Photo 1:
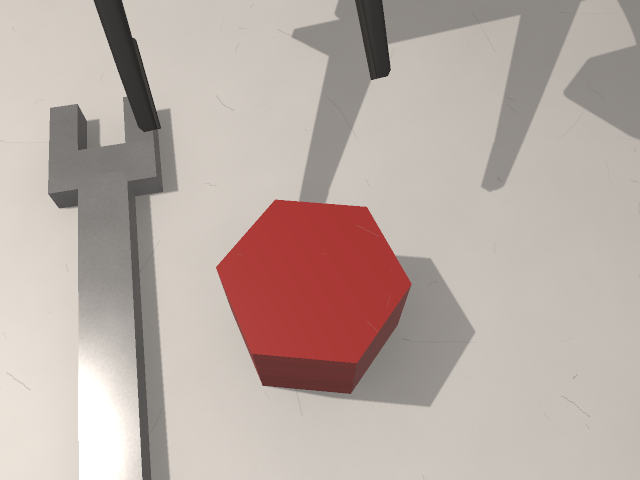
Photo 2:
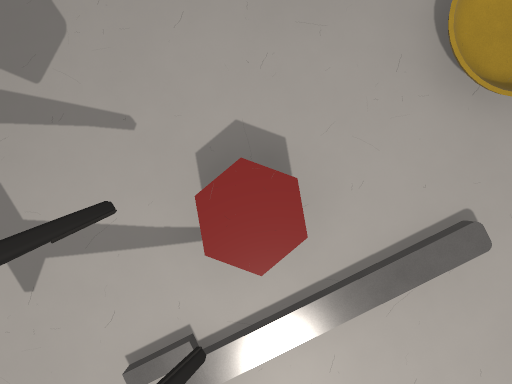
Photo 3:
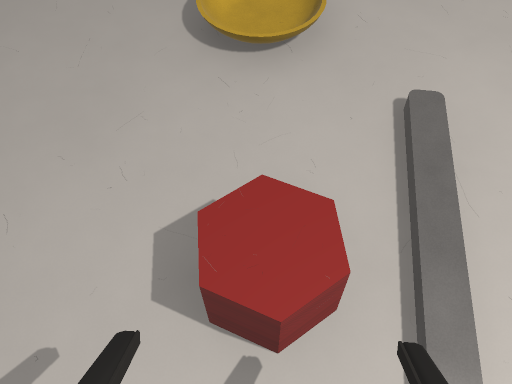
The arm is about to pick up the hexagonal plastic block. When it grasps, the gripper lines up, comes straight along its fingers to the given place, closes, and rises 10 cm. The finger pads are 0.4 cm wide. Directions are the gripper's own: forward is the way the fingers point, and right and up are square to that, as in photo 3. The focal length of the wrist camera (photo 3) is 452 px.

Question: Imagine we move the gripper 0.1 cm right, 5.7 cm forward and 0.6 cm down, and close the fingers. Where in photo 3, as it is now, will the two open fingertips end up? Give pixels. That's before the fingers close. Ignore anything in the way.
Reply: (184, 267) and (360, 274)

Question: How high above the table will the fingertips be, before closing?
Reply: 2.8 cm

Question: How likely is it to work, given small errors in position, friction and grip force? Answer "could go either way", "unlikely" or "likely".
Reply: likely
